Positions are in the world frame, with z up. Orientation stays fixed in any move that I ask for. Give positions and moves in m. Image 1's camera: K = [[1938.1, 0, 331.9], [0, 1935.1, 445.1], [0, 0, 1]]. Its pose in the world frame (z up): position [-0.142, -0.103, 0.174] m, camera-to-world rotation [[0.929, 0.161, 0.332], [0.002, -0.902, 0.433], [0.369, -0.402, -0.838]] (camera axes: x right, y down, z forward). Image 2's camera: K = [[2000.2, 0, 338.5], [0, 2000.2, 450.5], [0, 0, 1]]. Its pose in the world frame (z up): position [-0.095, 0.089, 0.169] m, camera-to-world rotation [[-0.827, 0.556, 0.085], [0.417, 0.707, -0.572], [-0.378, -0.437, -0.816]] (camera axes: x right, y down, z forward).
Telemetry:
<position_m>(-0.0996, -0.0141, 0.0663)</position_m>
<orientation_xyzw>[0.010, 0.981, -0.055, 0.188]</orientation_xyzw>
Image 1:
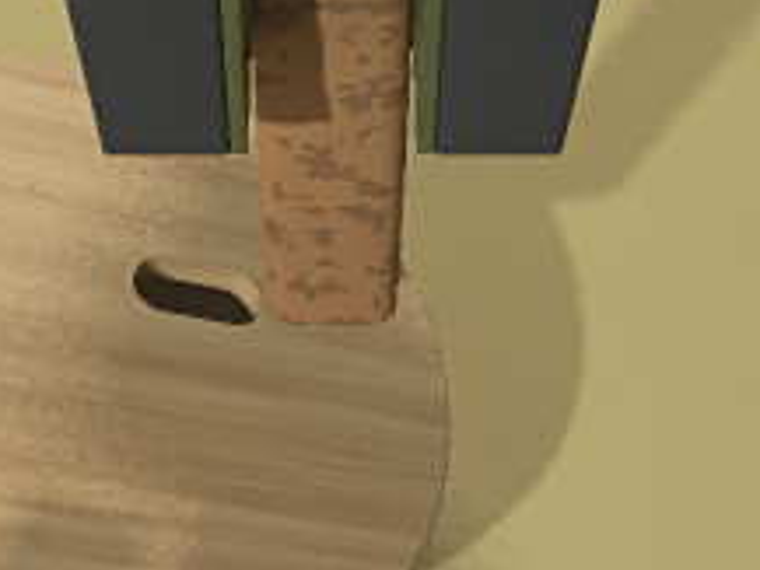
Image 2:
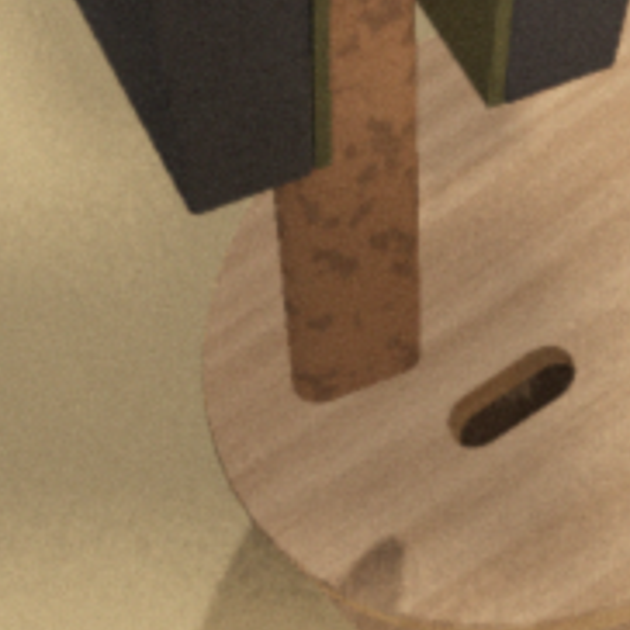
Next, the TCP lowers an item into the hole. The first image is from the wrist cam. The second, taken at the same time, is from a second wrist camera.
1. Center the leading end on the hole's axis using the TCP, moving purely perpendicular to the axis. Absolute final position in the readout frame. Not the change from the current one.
(-0.1092, -0.0095, 0.0663)

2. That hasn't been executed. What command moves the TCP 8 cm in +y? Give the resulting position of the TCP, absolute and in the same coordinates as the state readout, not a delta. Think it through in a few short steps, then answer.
Now at (-0.0996, -0.0141, 0.0663)
Move by (0.0000, 0.0800, 0.0000)
x: -0.0996 + 0.0000 = -0.0996
y: -0.0141 + 0.0800 = 0.0659
z: 0.0663 + 0.0000 = 0.0663
Answer: (-0.0996, 0.0659, 0.0663)
